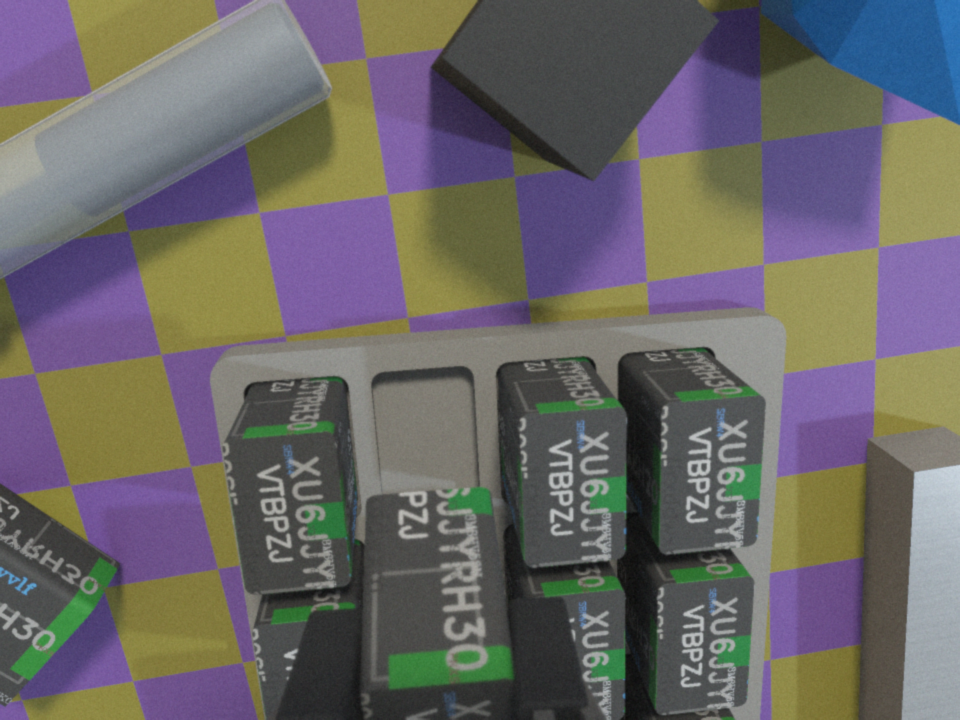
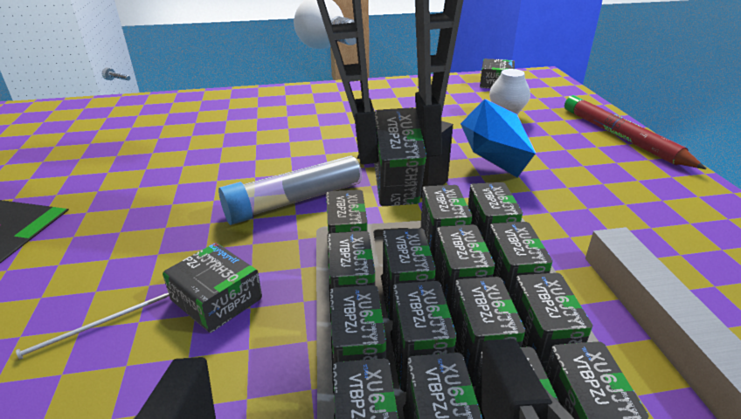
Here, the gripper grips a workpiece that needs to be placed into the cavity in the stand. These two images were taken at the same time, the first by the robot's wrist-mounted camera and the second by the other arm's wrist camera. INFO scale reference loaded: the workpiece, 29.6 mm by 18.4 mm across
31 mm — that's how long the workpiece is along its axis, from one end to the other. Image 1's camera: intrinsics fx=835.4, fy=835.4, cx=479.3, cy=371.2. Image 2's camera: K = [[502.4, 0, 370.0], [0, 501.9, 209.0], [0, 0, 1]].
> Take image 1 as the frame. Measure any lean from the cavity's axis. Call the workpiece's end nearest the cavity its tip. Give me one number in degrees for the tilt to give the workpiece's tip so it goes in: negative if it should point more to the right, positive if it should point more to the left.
+2°
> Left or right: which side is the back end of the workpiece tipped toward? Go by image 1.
Left
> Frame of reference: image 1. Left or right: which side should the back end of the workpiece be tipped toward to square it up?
Right
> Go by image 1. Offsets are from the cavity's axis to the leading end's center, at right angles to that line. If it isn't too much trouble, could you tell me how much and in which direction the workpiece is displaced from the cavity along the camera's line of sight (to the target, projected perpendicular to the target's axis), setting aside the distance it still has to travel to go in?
2 mm away from the camera
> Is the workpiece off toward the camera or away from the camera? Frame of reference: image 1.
away from the camera
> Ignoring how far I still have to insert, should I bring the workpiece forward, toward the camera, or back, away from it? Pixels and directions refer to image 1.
I should bring it forward.
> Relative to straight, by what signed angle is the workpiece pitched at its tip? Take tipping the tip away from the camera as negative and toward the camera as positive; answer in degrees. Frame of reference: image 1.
+20°
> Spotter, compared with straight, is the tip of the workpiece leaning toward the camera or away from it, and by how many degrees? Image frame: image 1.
Toward the camera, 20°
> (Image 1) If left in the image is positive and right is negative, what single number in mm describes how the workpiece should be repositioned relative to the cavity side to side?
-1 mm
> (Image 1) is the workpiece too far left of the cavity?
yes
